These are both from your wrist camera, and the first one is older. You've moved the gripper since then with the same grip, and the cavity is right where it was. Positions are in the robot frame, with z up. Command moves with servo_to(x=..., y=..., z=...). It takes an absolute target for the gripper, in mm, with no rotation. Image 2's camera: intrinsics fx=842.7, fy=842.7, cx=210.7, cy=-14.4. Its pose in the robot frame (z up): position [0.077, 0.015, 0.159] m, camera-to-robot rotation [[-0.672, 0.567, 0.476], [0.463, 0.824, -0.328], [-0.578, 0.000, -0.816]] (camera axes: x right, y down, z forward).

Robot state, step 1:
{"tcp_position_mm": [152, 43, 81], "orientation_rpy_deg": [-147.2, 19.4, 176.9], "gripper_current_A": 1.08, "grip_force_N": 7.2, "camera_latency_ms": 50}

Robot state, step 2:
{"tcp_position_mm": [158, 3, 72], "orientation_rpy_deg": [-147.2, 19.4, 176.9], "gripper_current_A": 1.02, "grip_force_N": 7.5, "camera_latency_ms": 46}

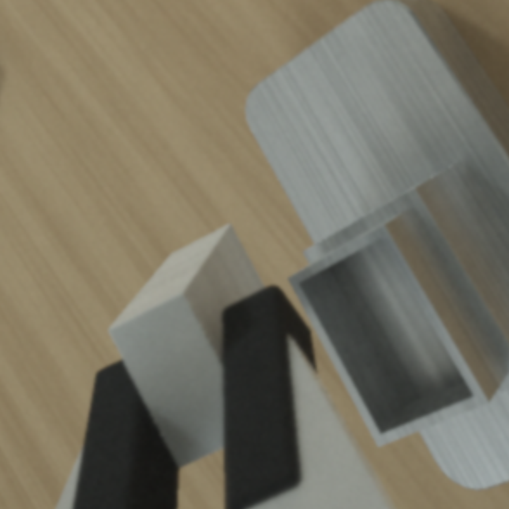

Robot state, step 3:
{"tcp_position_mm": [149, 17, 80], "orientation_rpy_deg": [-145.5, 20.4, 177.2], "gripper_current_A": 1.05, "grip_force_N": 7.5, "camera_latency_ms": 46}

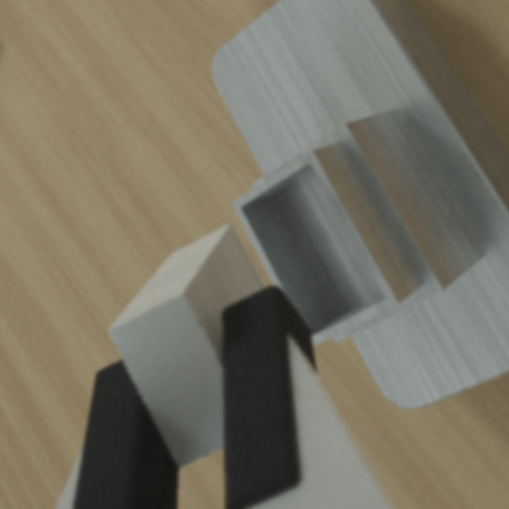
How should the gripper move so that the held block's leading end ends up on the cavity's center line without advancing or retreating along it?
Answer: servo_to(x=144, y=17, z=80)

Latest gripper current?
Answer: 1.05 A
